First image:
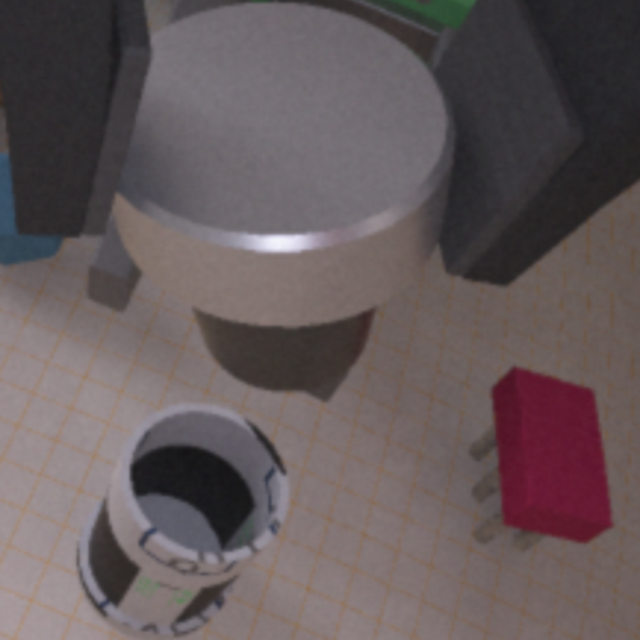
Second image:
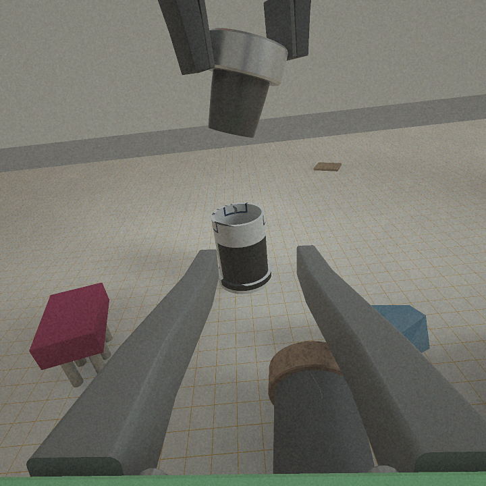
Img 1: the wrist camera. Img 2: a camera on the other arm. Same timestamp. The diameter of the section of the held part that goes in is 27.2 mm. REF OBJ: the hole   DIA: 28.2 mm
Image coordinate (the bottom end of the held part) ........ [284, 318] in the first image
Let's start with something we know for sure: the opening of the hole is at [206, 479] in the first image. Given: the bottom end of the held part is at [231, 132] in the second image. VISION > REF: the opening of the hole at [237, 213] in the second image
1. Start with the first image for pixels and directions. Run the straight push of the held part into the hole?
Not yet. Swing the held part's tail end 19° to the right, pivoting on its bottom. Move the held part 3.3 mm toward the bottom of the picture. Then slide it straight in.
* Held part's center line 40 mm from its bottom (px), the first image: [270, 105]
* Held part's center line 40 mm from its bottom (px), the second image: [248, 42]
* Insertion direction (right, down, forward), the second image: [0.10, 0.86, 0.50]
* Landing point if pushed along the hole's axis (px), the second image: [240, 215]
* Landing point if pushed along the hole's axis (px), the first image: [202, 463]
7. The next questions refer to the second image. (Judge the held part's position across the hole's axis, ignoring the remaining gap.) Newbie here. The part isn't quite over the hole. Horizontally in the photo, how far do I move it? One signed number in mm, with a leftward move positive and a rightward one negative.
+1.7 mm
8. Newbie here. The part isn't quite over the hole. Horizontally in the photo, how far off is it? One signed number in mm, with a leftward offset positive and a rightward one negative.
-1.7 mm
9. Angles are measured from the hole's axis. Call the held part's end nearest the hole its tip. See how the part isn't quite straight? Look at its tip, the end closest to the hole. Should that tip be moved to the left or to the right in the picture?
Right
